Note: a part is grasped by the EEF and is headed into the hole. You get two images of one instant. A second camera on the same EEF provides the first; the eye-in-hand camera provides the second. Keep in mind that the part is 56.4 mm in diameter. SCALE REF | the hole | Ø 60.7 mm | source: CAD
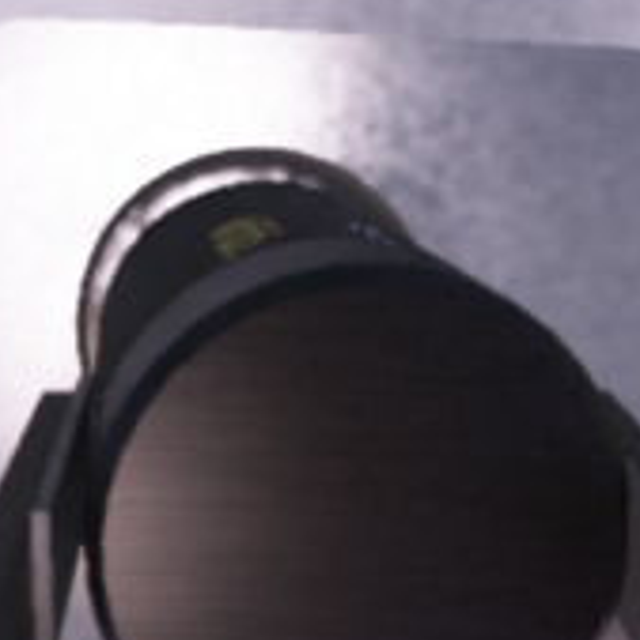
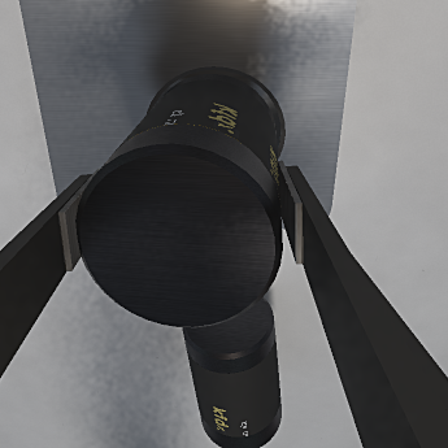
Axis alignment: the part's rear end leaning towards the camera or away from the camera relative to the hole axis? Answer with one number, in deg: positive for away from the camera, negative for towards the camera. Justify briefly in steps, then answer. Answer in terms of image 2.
Leading end at [212, 135]
50 mm back along its center line: [197, 181]
If it were straight, that would be at [207, 197]
The difference has a component of 13.7 px towards the camera
At about 2.42 px/mm, that's 13.7 / 2.42 = 5.7 mm
Its rear end leans asin(5.7 / 50) = 7° that way, so its leading end points away from the camera
Answer: -7
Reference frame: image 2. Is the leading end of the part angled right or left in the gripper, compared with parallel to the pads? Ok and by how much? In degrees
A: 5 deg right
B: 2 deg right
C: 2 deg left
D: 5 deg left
A
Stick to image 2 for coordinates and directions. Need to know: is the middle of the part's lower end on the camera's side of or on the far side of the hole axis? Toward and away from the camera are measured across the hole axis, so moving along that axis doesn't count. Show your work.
Leading end at [212, 135], hole at [214, 134]
Gap along the axis ≈ 4.4 mm
Pushed straight in, it lands at [213, 130]
Its miss has a component of 3.6 px towards the camera
Scale that way ≈ 1.97 px/mm
Offset = 3.6 / 1.97 = 1.8 mm
Answer: camera's side
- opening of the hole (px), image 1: [255, 324]
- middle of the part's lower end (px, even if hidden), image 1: [258, 337]
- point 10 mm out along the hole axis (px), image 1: [258, 329]
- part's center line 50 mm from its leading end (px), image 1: [303, 421]
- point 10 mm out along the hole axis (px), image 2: [213, 144]
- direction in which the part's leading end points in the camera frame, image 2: [0.13, -0.33, 0.94]
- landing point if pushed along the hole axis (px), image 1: [257, 334]
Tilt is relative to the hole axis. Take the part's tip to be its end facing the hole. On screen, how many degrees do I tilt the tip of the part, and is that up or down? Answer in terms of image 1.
7°, down
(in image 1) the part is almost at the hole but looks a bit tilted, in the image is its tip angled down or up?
its tip is angled up.
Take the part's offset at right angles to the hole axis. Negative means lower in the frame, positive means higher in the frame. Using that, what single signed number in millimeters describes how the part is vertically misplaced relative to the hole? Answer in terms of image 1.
-1.9 mm
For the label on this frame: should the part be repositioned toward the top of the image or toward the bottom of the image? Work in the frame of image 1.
Top
